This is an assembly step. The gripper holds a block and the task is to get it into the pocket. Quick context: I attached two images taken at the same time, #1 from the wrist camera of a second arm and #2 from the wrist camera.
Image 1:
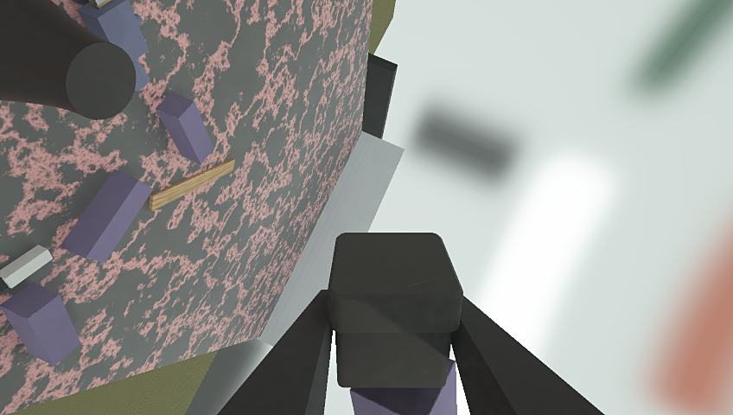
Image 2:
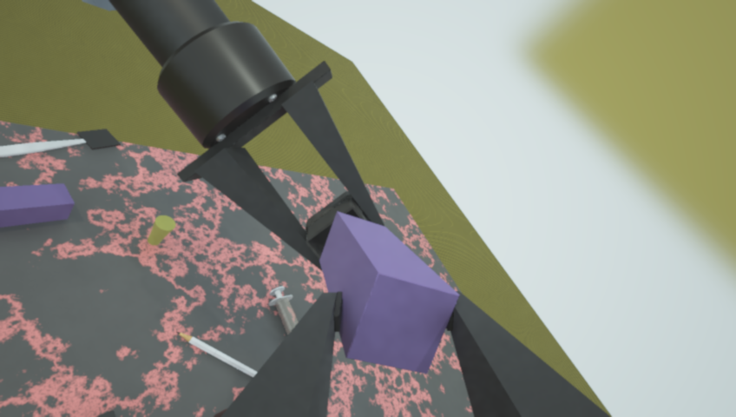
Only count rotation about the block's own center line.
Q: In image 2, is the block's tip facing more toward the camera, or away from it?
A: Away
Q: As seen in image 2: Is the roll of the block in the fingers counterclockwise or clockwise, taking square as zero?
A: Clockwise
